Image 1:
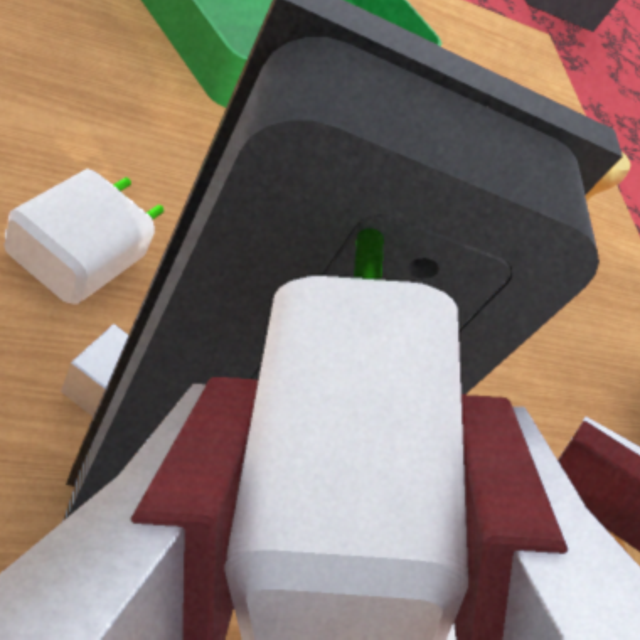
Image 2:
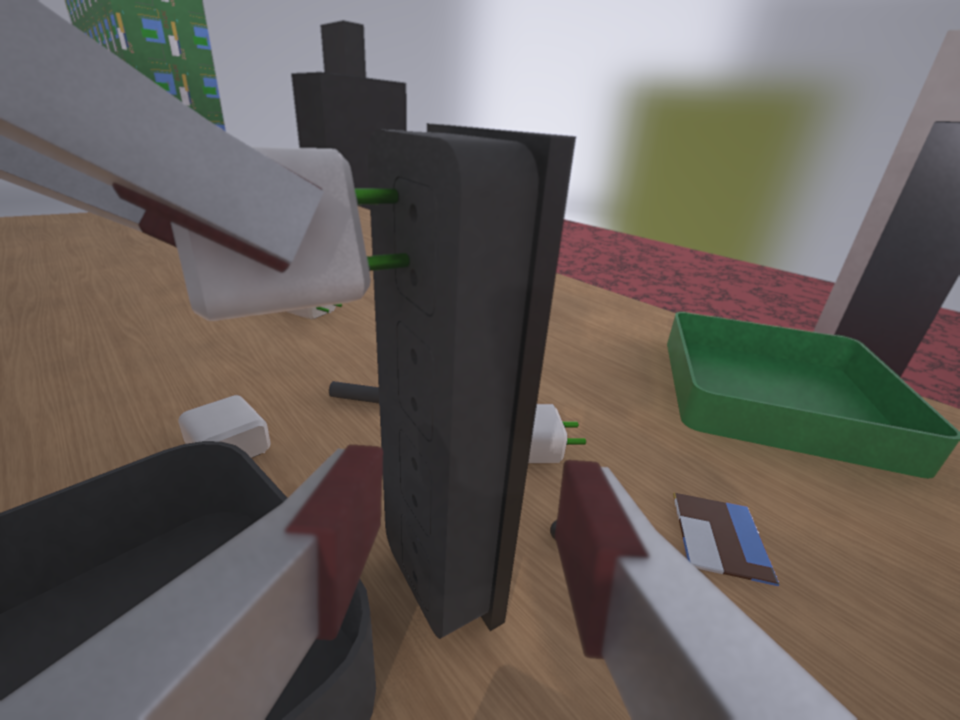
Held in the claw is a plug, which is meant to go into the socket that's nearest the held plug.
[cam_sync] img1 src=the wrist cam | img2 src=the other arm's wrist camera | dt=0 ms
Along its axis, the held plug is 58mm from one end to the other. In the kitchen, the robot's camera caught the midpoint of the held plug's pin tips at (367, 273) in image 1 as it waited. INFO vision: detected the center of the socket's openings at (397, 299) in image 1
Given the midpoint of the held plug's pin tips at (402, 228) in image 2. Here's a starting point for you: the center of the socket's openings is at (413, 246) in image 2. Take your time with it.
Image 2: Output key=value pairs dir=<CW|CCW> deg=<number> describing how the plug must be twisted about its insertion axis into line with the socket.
dir=CW deg=23
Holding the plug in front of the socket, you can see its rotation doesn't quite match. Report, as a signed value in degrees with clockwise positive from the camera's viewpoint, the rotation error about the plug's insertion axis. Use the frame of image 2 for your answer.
-23 degrees
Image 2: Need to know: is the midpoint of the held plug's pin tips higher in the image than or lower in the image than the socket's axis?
Higher
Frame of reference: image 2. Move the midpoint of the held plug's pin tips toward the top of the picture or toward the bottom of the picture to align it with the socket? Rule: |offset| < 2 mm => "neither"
Down
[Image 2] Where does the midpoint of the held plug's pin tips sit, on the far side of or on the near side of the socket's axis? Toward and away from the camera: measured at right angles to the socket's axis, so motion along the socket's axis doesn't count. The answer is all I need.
Far side
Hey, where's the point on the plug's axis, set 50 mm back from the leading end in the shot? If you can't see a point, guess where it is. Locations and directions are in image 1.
(346, 573)
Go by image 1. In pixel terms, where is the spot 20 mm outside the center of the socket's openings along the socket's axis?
(394, 396)
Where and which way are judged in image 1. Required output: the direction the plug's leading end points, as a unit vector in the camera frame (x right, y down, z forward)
[0.05, -0.71, 0.70]
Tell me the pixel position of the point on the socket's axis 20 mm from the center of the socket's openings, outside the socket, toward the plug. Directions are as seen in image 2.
(345, 252)
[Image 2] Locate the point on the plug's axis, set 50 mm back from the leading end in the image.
(214, 239)
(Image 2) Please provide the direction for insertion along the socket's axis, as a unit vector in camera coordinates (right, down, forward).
[0.85, -0.20, 0.49]
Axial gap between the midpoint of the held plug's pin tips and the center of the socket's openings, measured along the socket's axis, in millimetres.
0.1 mm
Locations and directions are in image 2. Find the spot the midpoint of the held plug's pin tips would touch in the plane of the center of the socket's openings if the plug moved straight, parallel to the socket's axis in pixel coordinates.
(402, 228)
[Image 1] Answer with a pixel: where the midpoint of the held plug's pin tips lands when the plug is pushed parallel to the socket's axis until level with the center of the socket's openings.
(367, 273)
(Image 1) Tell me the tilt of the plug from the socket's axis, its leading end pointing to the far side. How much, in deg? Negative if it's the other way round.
0
